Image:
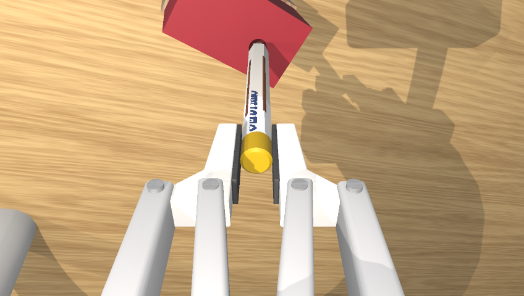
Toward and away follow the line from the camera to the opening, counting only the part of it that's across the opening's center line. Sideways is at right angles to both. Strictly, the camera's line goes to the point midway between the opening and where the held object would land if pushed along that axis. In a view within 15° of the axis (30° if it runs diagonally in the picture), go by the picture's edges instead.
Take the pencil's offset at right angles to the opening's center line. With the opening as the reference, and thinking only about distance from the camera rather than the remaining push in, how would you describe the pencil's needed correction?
Further from the camera
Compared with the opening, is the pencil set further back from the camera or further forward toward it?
Further forward
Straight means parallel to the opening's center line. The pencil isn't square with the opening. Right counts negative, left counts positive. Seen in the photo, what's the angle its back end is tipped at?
9°
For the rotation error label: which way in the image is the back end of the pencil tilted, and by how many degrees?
Left, 9°
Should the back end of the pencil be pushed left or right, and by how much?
Right, 9°
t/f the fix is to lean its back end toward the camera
false
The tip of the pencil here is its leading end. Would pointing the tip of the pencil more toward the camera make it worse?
No
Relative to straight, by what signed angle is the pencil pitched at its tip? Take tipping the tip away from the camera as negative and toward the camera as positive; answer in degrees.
-5°
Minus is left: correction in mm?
-2.1 mm
